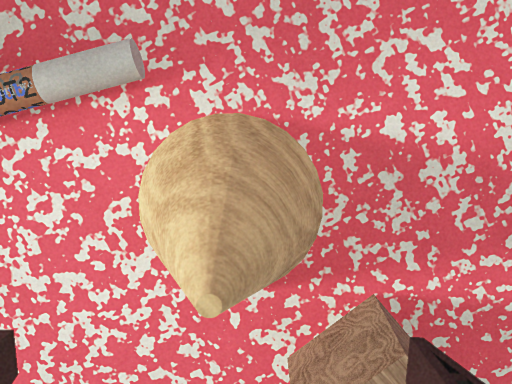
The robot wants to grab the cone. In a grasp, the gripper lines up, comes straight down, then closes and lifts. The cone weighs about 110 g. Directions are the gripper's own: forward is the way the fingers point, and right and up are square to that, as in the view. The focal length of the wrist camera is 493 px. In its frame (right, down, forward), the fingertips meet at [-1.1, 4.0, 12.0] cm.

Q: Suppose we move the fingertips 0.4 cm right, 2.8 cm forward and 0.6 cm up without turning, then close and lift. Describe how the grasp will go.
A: It's held firmly, and lifts cleanly.

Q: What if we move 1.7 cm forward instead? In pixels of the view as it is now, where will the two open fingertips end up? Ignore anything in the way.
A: [45, 319] and [389, 326]

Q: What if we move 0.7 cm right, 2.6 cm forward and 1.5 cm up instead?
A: [77, 257] and [408, 264]

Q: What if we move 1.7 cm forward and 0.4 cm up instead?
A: [43, 308] and [390, 314]

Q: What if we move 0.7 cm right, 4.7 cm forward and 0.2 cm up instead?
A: [103, 270] and [386, 275]
